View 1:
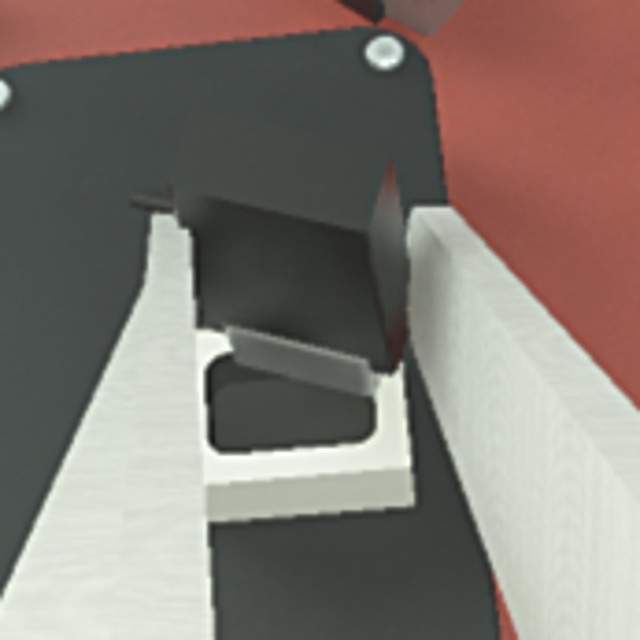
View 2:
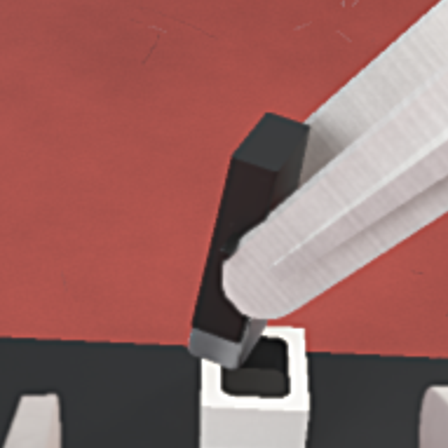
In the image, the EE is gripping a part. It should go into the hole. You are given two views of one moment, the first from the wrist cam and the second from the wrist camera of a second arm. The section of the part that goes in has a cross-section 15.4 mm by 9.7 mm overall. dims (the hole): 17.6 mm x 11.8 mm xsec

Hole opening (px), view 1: (289, 397)
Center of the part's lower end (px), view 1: (315, 339)
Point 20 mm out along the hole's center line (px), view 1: (267, 302)
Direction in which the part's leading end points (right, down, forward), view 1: [0.13, 0.42, 0.90]
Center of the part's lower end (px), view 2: (226, 340)
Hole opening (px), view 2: (255, 365)
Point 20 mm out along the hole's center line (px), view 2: (264, 267)
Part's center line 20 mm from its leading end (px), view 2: (248, 242)
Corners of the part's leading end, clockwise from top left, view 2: (216, 310), (265, 327), (237, 371), (186, 353)
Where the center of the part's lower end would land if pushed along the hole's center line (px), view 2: (225, 353)
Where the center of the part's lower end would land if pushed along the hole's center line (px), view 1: (318, 351)
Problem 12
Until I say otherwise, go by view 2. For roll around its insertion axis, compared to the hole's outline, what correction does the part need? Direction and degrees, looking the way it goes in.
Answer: Counterclockwise 20°
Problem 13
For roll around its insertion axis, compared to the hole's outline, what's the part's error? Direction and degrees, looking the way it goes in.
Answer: Clockwise 20°
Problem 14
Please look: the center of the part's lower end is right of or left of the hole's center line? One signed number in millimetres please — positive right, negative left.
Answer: -5.1
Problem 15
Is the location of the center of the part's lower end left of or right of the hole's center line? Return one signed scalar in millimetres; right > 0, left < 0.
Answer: -5.1
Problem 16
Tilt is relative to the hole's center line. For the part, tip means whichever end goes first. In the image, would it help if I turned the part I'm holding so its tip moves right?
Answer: Yes
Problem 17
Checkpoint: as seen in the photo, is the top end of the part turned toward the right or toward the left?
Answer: right
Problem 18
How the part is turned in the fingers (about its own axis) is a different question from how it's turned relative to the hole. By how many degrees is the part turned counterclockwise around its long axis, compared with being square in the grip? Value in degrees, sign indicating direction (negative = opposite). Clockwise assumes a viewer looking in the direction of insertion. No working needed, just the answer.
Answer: -19
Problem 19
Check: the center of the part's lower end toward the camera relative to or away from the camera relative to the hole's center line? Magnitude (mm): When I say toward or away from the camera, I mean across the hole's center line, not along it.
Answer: Away, 3.0 mm
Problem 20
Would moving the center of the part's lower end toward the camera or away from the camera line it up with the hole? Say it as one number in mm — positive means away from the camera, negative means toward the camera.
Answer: -3.0
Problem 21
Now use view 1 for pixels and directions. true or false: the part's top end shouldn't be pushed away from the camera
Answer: false
